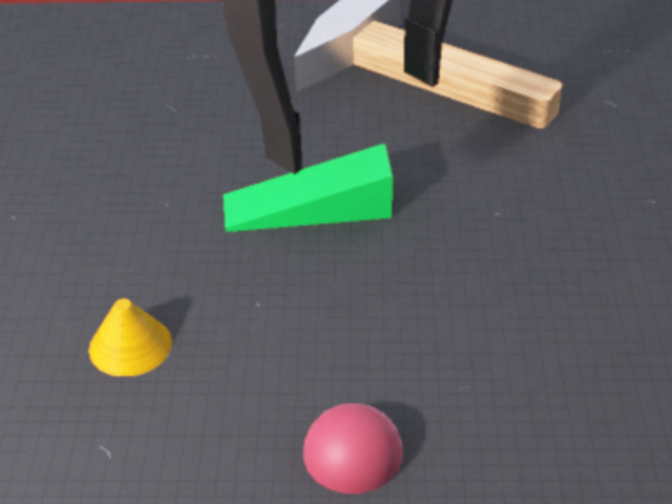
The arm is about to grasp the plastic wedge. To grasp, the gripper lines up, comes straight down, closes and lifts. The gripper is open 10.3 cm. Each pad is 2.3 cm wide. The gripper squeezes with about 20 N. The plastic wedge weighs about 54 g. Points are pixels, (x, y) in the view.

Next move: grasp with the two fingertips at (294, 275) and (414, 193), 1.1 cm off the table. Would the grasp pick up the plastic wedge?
No
